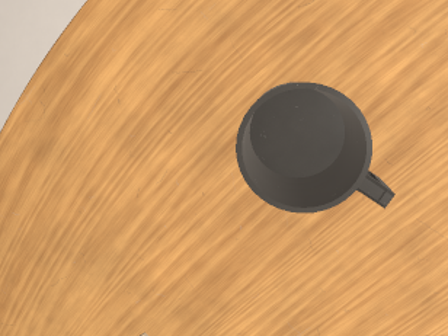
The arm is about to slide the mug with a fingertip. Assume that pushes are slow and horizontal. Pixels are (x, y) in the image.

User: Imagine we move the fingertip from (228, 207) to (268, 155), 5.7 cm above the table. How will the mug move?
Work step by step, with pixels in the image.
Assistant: In the image, it goes mostly up.
The center of mass is at (307, 142). Projected to the push's height, it's at (310, 149).
The push's line passes left of the center of mass.
Pushing up, left of the center of mass, turns it clockwise.
Answer: It slides, and turns clockwise by about 20° (seen from above).
